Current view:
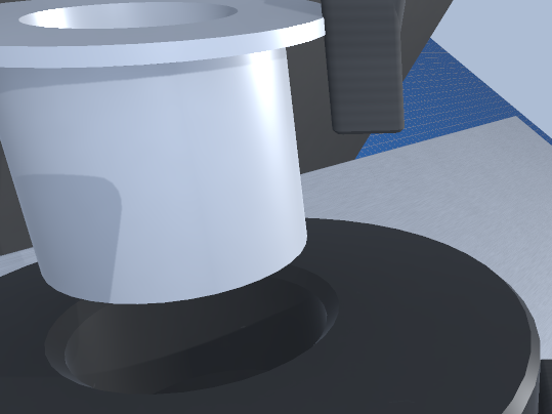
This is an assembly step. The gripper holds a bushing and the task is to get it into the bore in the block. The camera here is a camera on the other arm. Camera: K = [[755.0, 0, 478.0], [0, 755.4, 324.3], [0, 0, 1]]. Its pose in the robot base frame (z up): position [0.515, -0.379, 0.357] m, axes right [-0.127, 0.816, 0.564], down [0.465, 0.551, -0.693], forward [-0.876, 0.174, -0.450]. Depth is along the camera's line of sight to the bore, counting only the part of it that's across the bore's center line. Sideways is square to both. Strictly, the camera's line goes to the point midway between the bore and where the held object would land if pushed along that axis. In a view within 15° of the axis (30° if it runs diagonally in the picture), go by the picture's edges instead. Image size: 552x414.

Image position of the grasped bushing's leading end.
[180, 246]
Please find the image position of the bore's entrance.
[199, 315]
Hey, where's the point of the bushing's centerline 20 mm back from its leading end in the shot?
[151, 106]
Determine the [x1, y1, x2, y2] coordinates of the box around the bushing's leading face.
[41, 203, 306, 303]
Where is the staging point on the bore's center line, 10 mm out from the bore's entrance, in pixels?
[186, 253]
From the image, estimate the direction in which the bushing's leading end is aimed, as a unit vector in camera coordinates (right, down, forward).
[0.00, 0.87, 0.49]
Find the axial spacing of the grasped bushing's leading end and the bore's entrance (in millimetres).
9.9
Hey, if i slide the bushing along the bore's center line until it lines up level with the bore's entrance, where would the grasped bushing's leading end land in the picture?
[192, 306]
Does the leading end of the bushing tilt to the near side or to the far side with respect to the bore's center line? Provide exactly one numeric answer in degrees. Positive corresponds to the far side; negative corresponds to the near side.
0
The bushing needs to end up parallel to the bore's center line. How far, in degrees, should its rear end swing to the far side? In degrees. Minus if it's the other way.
0
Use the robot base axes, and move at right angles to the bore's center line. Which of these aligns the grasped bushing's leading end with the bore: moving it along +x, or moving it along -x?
+x
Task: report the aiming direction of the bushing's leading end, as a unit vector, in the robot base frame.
[-0.02, 0.56, -0.83]
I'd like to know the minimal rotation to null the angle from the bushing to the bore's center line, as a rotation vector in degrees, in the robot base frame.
[0, 0, 0]
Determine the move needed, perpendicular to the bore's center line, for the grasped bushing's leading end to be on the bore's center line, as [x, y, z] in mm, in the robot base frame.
[2.7, 1.9, 1.2]
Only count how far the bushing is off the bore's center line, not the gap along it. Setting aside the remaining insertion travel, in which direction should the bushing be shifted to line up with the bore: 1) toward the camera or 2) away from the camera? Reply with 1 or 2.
1
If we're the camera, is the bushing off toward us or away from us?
away from us
